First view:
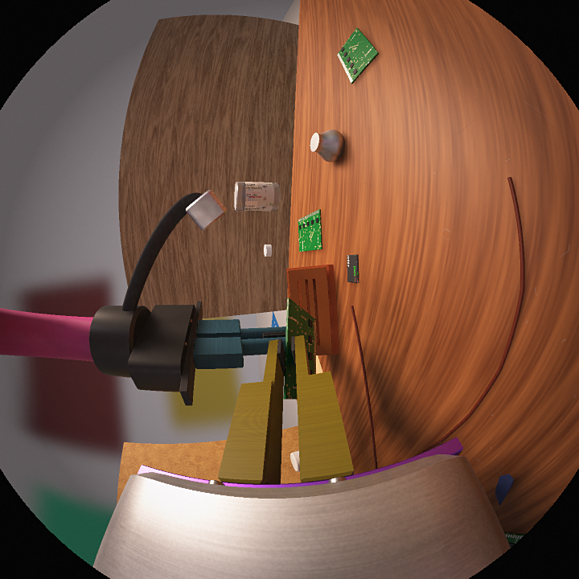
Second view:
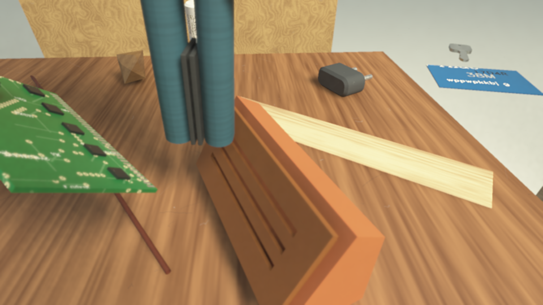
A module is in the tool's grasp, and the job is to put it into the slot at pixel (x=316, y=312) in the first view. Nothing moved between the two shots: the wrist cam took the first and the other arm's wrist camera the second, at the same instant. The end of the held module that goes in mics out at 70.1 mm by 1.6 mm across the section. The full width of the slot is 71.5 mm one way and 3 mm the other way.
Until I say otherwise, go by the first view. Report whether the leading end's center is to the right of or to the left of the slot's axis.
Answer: right
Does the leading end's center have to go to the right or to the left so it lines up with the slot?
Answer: left
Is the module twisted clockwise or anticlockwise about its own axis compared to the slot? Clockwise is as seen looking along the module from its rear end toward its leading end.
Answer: anticlockwise
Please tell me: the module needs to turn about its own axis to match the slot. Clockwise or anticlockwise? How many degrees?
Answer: clockwise, 5 degrees
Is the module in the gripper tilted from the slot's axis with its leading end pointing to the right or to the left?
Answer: right
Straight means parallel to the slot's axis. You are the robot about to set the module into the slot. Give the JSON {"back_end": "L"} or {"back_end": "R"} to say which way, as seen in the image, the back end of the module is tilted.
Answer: {"back_end": "L"}
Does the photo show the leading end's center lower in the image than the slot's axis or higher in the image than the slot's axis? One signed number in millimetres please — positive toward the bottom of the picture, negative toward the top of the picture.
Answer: 32
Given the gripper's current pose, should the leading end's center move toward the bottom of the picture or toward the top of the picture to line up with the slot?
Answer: up
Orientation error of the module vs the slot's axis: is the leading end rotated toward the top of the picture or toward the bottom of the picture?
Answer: down
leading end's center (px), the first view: (315, 357)
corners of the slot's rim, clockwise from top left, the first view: (312, 279), (315, 278), (320, 345), (317, 345)
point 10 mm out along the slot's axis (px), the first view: (315, 313)
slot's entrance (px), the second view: (235, 200)
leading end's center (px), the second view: (101, 138)
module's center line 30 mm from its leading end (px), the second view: (22, 122)
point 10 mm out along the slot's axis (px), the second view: (215, 198)
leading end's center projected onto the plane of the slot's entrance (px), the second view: (212, 159)
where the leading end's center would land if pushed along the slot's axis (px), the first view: (319, 342)
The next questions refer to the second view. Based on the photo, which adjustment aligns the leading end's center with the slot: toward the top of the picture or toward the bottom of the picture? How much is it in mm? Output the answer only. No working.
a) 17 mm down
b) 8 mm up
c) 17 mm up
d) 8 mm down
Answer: a
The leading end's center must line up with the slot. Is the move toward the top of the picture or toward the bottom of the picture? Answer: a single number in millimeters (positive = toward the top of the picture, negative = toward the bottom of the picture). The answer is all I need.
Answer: -17
